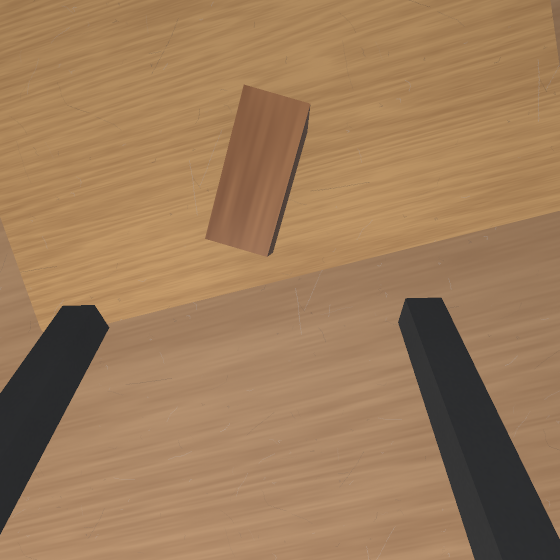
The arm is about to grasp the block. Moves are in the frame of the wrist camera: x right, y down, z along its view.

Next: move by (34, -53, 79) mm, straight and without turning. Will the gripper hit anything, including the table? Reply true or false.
true
